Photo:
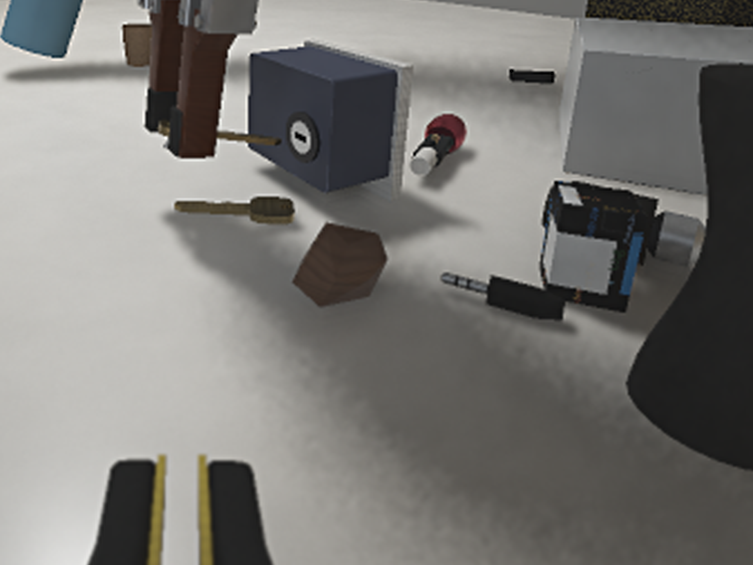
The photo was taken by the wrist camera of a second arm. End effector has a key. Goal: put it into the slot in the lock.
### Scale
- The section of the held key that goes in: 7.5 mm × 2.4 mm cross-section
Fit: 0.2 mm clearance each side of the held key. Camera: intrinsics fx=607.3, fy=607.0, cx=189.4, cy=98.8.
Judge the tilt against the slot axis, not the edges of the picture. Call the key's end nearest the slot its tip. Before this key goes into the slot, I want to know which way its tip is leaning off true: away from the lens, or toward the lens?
Toward the lens
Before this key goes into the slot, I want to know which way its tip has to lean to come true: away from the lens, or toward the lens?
Away from the lens
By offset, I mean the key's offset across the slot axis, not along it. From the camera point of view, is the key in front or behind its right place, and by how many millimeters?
In front, 3 mm
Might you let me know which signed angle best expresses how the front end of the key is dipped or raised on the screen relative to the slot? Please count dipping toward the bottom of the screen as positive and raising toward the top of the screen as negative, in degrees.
+18°
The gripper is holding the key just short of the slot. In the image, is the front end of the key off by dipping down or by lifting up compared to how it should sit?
down
